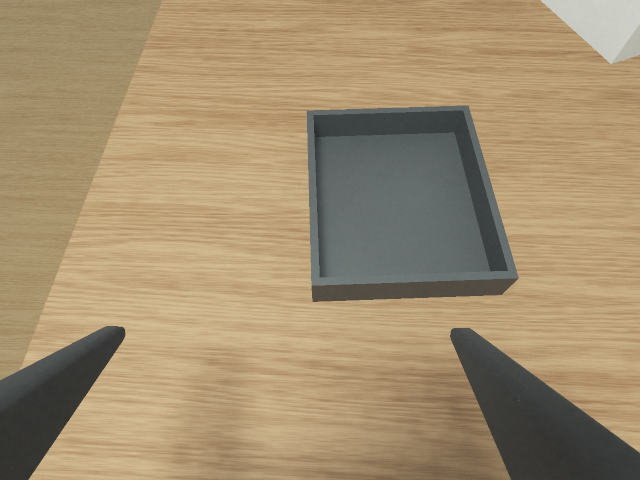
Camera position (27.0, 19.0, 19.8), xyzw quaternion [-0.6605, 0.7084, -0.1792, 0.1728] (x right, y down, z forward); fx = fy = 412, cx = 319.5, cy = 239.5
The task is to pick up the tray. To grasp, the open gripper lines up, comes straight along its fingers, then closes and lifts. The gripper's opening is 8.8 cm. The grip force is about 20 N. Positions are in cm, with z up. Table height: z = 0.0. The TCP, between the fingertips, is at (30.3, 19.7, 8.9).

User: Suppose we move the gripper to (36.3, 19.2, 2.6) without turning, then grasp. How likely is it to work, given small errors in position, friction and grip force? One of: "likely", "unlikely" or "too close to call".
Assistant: unlikely
